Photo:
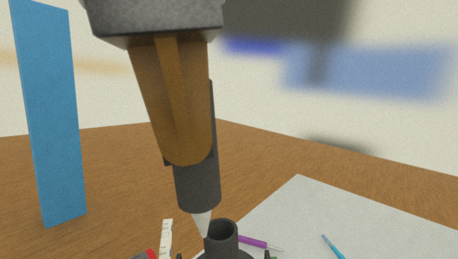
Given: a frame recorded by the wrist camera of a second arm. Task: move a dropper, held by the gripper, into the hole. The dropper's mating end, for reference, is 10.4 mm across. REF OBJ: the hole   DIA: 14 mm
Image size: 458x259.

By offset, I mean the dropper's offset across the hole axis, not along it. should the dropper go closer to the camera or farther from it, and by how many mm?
farther from the camera, 14.8 mm
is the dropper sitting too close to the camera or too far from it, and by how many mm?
too close to the camera, 14.8 mm
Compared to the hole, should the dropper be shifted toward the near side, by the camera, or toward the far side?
Toward the far side, 14.8 mm.
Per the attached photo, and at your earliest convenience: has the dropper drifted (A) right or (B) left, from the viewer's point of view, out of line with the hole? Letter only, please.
B
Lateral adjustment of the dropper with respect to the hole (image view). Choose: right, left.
Right
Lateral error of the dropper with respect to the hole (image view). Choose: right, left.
Left
